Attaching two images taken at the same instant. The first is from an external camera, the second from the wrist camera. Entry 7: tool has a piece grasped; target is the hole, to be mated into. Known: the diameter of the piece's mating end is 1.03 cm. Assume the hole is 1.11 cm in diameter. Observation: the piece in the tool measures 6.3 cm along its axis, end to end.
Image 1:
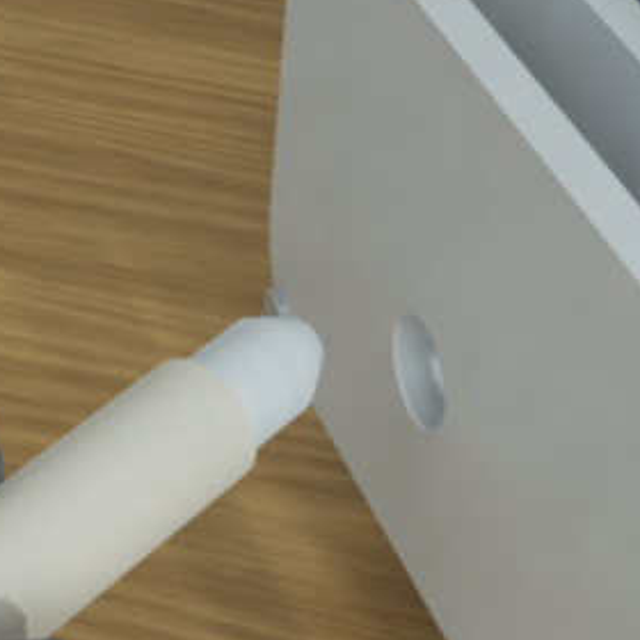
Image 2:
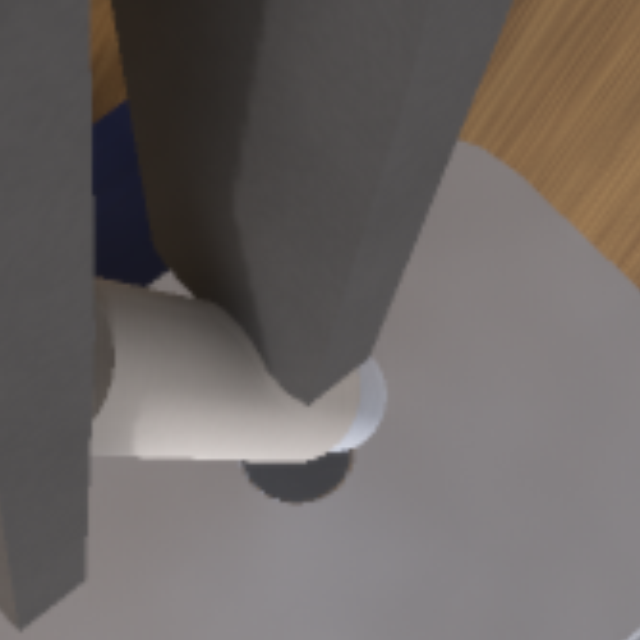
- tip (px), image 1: (298, 343)
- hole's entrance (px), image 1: (418, 372)
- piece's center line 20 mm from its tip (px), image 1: (163, 449)
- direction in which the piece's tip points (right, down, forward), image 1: [0.65, -0.42, 0.63]
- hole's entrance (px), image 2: (296, 448)
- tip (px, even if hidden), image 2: (350, 398)
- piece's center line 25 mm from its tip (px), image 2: (248, 386)
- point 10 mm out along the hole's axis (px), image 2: (298, 406)
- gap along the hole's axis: 10.9 mm
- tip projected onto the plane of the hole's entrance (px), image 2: (345, 445)
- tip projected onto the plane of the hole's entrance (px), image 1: (404, 323)
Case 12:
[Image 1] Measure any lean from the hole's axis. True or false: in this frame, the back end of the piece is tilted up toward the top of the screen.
False
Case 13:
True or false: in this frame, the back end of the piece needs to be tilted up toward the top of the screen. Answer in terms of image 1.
True
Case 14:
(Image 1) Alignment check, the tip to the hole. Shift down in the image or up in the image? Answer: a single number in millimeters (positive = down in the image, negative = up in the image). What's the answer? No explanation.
4.8
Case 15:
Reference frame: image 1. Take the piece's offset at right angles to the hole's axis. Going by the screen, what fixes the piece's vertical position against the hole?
Bring it lower
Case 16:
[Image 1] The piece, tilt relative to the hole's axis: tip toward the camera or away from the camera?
away
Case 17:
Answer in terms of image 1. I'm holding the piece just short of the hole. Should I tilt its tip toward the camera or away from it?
Toward the camera.
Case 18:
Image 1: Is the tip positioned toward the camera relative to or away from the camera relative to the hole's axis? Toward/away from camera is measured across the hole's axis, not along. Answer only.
away
